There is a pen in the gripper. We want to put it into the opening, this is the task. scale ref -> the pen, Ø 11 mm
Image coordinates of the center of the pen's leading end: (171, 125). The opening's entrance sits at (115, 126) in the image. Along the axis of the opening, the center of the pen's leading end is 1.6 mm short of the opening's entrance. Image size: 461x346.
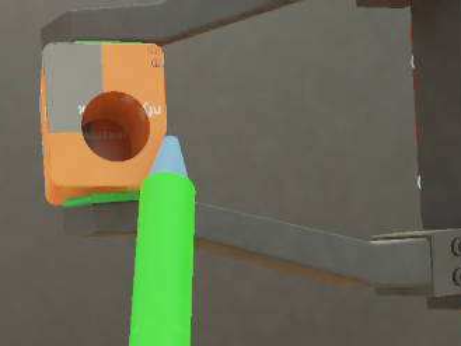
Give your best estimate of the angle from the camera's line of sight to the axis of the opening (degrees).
9

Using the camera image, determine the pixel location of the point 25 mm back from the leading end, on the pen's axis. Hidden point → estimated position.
(166, 216)

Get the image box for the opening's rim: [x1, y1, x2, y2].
[81, 91, 150, 161]

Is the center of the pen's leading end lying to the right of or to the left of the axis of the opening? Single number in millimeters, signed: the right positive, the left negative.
11.5

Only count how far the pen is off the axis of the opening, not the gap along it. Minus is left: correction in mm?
-11.5 mm

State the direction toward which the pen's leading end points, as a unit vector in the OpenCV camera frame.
[-0.01, -0.86, 0.51]

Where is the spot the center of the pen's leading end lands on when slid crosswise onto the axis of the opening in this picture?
(116, 125)

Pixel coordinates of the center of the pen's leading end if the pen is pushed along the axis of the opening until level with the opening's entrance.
(170, 126)

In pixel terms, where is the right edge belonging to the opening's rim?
(150, 127)

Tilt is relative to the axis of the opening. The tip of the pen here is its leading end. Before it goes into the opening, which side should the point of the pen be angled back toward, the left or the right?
It should be angled back toward the left.

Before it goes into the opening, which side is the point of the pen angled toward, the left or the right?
It's angled toward the right.

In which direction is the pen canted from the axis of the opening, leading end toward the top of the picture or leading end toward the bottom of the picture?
Up

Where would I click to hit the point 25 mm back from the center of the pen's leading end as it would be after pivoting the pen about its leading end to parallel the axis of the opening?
(189, 108)

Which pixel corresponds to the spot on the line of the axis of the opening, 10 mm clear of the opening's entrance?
(119, 120)
